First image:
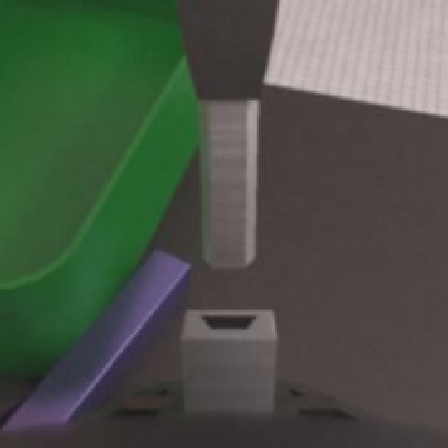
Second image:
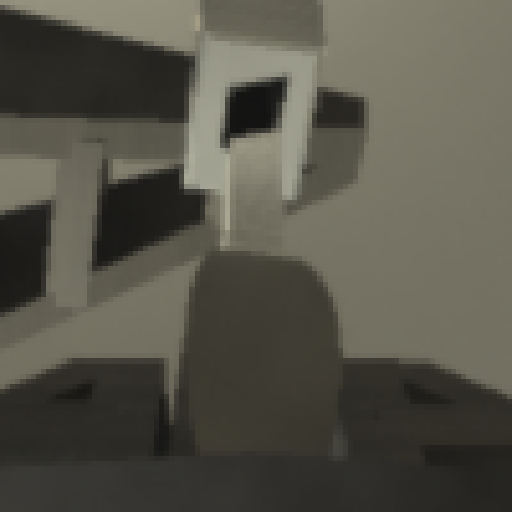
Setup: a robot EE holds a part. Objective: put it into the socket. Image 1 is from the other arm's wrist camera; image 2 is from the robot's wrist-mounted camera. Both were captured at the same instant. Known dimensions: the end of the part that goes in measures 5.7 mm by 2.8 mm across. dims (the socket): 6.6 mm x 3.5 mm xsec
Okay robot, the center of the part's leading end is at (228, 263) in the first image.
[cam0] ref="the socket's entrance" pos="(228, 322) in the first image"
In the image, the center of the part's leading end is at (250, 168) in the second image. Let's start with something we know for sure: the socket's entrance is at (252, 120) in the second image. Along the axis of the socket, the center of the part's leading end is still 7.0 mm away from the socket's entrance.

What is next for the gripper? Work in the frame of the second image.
It's lined up and straight, so push it straight in.
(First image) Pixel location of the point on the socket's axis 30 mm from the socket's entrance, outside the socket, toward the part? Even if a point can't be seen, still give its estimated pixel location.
(228, 0)
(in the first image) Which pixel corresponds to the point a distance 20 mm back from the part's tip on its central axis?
(228, 42)
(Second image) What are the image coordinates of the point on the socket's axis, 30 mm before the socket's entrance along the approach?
(252, 373)
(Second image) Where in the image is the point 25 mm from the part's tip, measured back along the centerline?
(250, 394)
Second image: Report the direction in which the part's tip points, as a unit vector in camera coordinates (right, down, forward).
[0.00, -0.56, 0.83]
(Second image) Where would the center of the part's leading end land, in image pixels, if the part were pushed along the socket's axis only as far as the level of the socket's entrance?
(250, 120)
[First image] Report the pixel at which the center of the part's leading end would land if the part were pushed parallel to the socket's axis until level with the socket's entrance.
(228, 322)
